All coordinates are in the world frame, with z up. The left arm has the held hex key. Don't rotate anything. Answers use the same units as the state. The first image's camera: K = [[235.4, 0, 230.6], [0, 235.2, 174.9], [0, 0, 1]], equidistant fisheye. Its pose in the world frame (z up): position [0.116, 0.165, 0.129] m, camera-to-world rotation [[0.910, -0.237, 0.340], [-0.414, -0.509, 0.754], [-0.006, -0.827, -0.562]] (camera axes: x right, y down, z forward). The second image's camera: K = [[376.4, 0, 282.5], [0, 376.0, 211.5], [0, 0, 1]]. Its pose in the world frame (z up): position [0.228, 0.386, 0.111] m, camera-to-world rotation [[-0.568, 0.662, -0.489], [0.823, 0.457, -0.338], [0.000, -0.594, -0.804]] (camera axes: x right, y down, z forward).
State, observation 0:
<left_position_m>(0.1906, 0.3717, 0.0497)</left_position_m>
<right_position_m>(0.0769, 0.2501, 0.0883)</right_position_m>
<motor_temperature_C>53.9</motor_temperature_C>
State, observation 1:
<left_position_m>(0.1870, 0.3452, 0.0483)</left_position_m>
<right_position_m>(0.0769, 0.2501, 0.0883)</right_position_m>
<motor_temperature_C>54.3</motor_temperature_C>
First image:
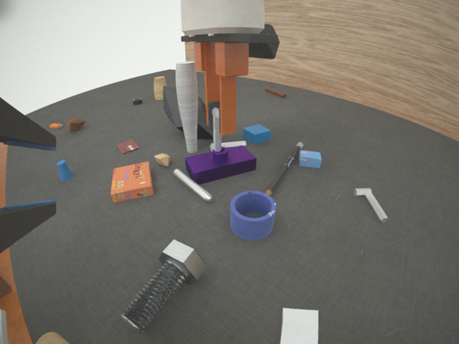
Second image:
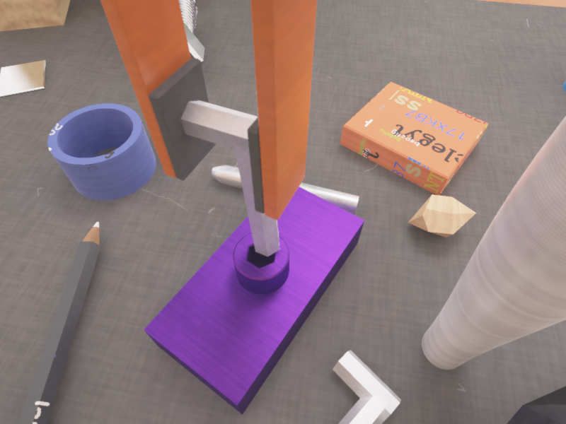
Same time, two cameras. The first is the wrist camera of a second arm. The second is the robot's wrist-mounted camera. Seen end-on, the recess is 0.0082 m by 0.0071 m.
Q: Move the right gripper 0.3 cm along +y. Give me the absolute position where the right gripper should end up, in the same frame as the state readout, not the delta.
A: (0.0769, 0.2531, 0.0883)
